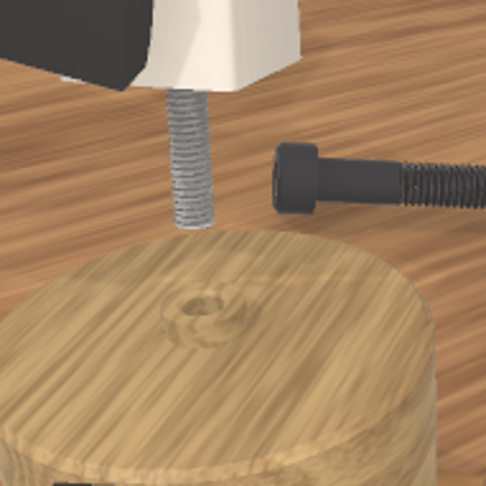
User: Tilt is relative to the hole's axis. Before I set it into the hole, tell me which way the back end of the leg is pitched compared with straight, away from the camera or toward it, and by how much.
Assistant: Away from the camera by 8°

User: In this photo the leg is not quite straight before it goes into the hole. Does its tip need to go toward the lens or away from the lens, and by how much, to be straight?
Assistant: Away from the lens, 8°

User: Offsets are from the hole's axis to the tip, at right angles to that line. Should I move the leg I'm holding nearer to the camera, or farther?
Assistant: I should move it nearer.

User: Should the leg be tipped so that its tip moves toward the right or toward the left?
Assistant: Its tip should move toward the right.

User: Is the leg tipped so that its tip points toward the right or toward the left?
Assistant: Its tip points toward the left.
